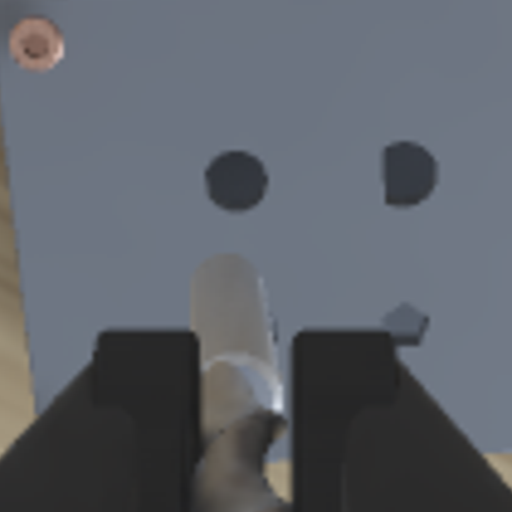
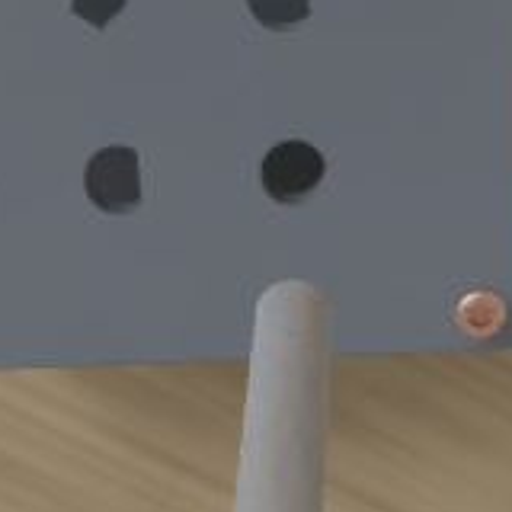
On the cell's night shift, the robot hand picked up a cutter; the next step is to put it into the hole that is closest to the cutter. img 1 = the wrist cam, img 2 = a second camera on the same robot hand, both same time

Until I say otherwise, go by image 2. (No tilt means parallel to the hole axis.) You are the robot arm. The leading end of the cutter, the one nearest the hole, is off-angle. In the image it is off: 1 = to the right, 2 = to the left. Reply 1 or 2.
1
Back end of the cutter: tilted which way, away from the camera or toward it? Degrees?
Away from the camera, 8°
